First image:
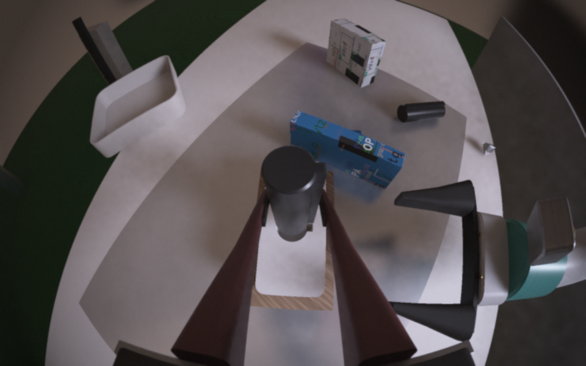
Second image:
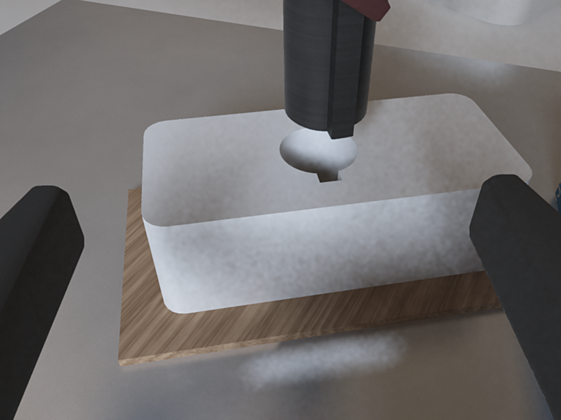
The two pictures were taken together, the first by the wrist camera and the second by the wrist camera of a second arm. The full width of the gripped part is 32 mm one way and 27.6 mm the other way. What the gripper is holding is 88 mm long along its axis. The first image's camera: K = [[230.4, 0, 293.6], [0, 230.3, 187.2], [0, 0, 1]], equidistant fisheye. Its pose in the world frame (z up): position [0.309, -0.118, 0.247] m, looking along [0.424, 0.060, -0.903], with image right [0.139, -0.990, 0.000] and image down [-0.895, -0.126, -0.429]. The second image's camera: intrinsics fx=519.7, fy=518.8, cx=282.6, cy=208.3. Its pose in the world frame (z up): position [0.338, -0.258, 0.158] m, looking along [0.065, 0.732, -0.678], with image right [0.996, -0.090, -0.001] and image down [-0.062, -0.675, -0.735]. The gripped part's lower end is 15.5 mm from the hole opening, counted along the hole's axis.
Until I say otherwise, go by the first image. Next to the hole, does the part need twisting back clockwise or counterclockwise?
clockwise
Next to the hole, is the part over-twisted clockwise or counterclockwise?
counterclockwise
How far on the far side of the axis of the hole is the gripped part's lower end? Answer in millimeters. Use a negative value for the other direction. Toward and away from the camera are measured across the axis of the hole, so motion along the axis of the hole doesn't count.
+1.8
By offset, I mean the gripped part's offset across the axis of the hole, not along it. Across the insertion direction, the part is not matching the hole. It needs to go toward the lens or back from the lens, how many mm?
Toward the lens, 1.8 mm.
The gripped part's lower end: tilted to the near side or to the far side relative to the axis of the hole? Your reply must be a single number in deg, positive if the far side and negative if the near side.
+1
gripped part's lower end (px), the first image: [291, 219]
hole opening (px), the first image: [292, 226]
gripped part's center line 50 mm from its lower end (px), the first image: [290, 197]
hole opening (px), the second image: [318, 149]
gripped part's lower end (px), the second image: [325, 110]
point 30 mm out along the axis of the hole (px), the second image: [322, 72]
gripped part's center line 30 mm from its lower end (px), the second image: [329, 24]
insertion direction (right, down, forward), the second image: [0.00, 0.73, 0.68]
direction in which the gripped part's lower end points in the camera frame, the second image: [0.02, 0.73, 0.68]
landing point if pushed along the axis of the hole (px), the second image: [323, 147]
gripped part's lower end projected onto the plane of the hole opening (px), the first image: [291, 224]
